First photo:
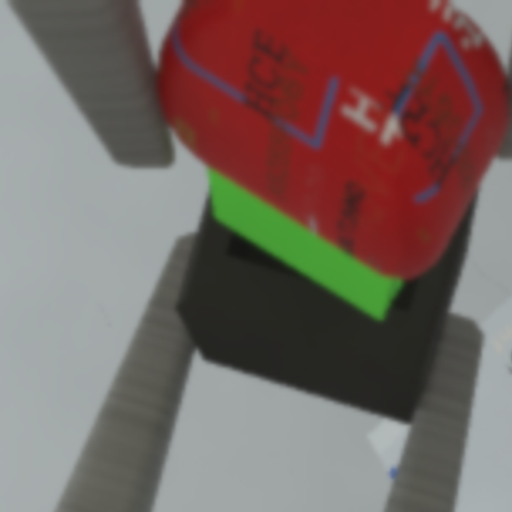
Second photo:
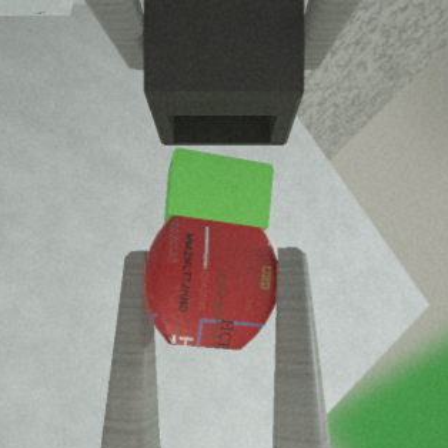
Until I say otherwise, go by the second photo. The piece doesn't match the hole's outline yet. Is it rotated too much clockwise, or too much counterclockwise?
It's rotated too much clockwise.

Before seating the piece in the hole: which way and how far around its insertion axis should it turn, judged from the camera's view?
counterclockwise 12°

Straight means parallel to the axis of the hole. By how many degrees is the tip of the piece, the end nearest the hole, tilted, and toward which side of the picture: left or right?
5° to the right

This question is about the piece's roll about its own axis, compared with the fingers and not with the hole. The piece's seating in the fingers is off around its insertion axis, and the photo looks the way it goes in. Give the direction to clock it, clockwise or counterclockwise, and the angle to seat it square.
counterclockwise, 31°

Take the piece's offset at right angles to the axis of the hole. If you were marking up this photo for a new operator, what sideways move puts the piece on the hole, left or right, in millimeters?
Right, 0.7 mm

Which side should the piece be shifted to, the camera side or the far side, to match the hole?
The far side, 4.8 mm.
